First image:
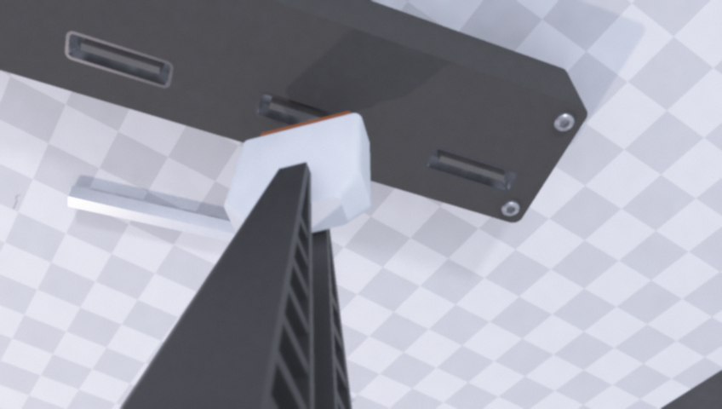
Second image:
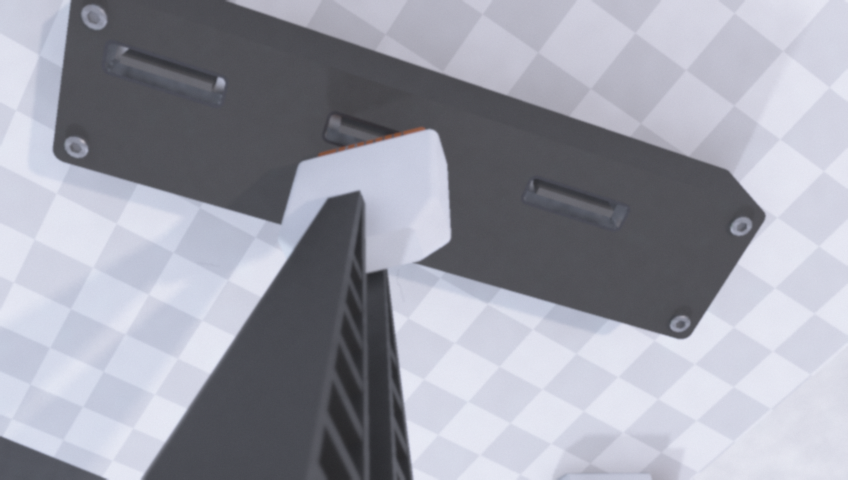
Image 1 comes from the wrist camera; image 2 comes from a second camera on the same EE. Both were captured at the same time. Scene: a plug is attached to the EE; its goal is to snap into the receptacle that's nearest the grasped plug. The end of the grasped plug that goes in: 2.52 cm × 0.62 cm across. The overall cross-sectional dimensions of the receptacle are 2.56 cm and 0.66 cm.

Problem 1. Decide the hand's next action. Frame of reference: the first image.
Tilt the plug's rear end 3.9° away from the viewer, pivoting on its tip. Turn it 34.9° clockwise, as seen from its rear end. Move the plug 1.4 mm to the left. Then push it straight in.
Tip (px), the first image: (308, 131)
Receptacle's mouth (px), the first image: (305, 118)
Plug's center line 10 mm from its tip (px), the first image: (305, 150)
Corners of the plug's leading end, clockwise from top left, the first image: (259, 133), (350, 109), (357, 130), (267, 152)
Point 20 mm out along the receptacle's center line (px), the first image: (298, 158)
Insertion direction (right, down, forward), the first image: [0.02, -0.61, 0.80]
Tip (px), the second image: (374, 151)
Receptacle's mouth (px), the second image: (381, 142)
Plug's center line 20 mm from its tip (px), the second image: (369, 196)
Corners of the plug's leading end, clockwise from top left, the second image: (316, 153), (424, 125), (431, 150), (326, 176)
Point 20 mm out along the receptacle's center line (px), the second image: (378, 179)
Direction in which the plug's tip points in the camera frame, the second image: [0.00, -0.55, 0.83]
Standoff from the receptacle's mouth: 6.3 mm
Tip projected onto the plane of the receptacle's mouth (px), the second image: (375, 140)
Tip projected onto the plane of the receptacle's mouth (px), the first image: (310, 119)
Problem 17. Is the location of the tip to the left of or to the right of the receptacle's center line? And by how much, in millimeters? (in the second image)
1.4 mm left
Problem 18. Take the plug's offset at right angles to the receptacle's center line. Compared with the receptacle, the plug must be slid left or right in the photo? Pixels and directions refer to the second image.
Right
